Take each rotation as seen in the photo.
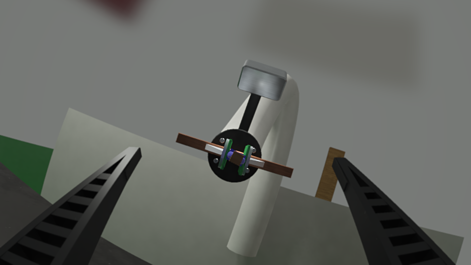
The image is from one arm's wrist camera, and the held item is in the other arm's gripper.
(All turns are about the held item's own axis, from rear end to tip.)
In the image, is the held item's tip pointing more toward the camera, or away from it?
toward

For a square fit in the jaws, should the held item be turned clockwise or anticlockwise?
anticlockwise
